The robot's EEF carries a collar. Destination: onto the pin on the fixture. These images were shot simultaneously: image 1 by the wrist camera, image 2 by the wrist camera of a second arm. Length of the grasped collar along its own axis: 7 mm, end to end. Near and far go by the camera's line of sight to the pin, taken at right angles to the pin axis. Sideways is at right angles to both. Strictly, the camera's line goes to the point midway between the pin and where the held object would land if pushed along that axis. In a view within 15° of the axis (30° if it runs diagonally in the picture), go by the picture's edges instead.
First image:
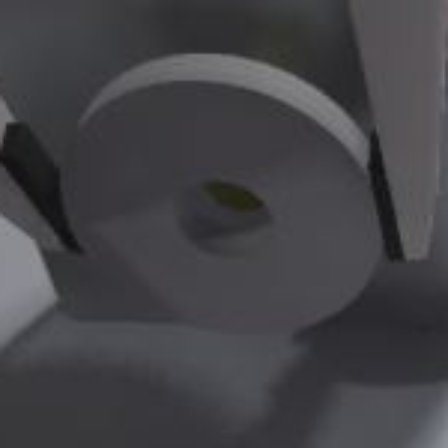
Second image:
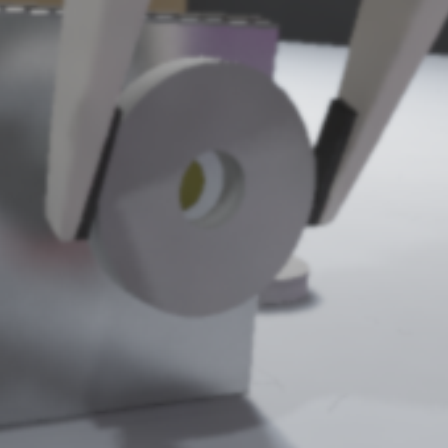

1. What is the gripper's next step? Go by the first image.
It's lined up and straight, so guide it straight on.
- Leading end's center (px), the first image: (234, 191)
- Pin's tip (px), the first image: (238, 183)
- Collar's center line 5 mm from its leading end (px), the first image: (227, 213)
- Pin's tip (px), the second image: (180, 183)
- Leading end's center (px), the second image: (191, 182)
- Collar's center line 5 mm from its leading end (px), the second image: (207, 188)
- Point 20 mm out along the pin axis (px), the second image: (246, 208)
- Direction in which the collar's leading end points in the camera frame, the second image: [-0.52, -0.10, 0.85]
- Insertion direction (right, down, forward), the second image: [-0.50, -0.10, 0.86]
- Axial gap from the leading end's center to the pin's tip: 3 mm
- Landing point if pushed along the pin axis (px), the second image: (181, 179)
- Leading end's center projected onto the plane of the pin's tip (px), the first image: (238, 178)
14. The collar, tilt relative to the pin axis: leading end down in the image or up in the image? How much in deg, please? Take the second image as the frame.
0°
